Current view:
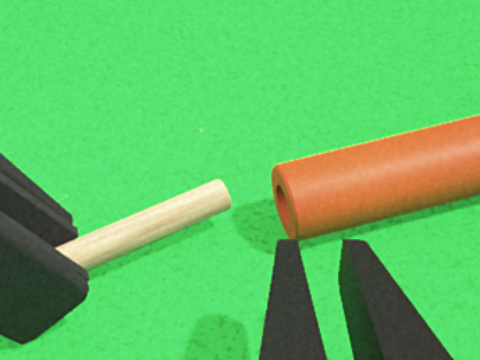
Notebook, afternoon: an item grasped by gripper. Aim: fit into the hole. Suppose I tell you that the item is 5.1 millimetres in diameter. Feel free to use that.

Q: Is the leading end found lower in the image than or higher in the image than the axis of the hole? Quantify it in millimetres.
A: Higher, 3.6 mm
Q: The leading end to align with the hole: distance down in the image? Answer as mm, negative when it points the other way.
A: 3.6
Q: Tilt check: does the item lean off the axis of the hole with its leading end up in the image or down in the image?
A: Up
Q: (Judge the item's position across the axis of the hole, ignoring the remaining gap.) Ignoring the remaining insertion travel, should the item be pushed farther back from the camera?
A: No.
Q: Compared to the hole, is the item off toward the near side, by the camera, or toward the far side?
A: Toward the far side, 4.1 mm.
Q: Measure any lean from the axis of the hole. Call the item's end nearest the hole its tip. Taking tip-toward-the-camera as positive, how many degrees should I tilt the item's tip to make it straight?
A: 8 degrees
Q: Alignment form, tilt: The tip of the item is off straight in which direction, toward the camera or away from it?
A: The tip is off straight by 8° away from the camera.
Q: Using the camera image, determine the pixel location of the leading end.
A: (223, 194)
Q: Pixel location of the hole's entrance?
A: (282, 203)
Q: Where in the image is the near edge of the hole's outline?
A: (287, 203)
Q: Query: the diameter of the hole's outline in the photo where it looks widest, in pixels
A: 40 px
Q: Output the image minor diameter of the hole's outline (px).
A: 9 px
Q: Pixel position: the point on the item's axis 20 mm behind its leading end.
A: (105, 245)
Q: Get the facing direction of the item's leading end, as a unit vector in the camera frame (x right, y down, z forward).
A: [0.90, -0.36, 0.26]
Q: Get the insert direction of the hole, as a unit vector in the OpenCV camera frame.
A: [0.97, -0.23, 0.11]
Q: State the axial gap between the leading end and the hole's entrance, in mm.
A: 7.7 mm
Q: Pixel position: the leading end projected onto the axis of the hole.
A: (233, 216)
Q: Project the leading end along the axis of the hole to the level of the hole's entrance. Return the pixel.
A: (271, 182)
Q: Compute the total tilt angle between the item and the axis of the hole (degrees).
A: 12°
